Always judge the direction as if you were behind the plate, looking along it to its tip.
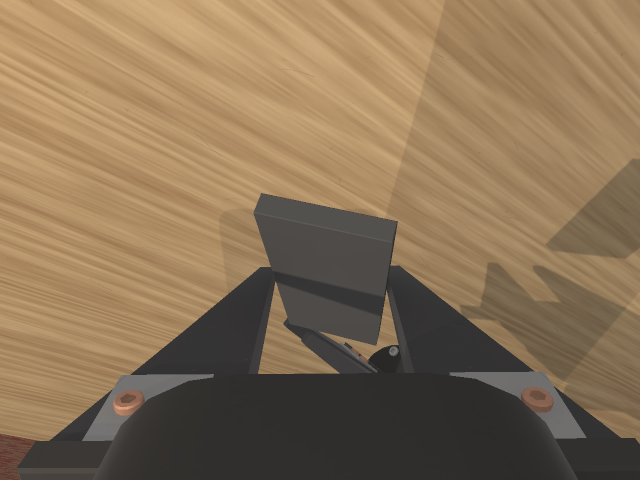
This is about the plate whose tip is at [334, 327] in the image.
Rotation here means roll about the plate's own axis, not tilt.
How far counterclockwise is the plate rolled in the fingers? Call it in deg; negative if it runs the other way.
-16
